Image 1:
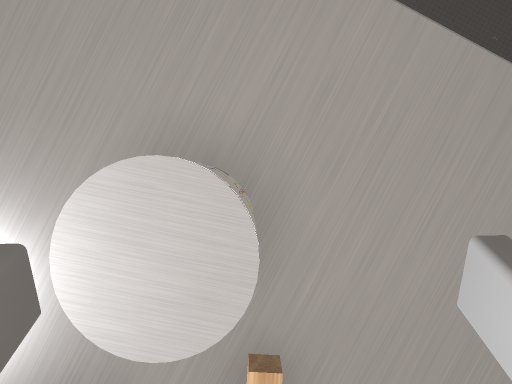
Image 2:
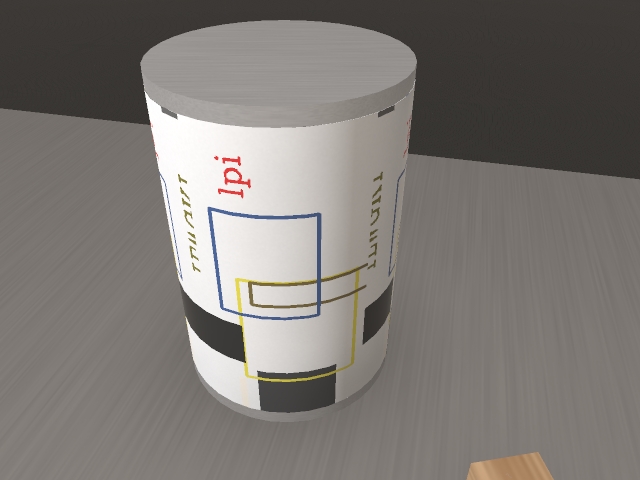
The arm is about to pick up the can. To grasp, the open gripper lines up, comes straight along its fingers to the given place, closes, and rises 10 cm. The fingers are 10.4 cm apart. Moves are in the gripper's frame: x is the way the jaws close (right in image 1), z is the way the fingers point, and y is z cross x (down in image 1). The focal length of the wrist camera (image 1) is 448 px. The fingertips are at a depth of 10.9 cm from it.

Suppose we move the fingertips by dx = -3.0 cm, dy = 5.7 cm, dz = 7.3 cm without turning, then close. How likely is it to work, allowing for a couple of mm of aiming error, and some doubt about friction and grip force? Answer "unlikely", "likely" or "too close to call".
too close to call

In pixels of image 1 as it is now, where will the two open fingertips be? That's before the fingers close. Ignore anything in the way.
(65, 299) and (301, 294)
